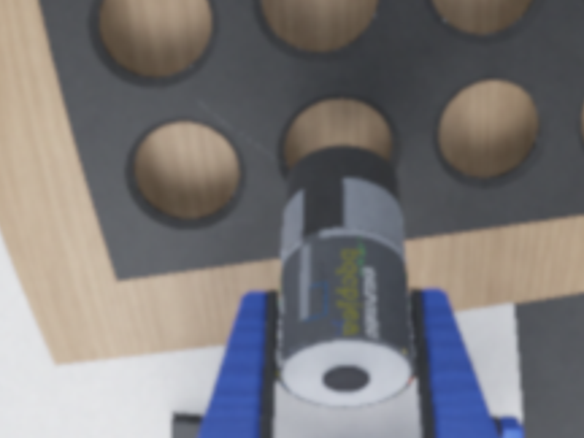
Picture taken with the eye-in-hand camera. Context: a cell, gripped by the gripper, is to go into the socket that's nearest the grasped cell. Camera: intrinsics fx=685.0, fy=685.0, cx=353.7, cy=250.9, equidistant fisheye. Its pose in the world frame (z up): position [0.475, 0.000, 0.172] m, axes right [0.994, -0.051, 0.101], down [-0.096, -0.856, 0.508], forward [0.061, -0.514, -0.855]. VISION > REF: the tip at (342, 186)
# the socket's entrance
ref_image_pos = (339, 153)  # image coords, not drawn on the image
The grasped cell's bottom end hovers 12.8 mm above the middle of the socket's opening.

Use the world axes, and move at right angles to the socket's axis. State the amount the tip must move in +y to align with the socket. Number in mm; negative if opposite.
3.1
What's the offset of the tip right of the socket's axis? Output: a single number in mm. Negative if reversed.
-1.1
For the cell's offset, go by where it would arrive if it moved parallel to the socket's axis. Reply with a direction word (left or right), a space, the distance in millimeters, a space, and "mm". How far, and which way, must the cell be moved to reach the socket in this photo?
right 1.1 mm
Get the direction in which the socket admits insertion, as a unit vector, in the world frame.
[0.00, 0.00, -1.00]
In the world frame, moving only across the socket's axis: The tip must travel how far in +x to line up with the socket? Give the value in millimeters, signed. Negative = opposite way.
0.7
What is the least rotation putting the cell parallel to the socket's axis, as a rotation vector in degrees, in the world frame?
[-18, 5, 0]
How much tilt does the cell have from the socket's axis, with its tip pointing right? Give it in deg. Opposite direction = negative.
7.2
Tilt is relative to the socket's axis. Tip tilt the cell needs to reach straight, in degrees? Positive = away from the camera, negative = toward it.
+17.6°
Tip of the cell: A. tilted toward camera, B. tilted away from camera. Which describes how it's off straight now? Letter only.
A
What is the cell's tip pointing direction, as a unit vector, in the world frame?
[0.09, 0.31, -0.95]
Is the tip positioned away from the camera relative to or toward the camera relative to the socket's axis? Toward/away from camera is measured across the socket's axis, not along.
away
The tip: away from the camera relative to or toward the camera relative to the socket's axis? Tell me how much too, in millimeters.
away, 3.0 mm
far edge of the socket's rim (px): (349, 200)
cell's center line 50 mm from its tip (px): (346, 376)
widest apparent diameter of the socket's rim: 109 px
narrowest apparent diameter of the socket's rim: 99 px
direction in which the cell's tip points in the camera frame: [-0.03, -0.76, 0.65]
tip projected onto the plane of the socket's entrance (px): (337, 164)
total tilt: 19.0°
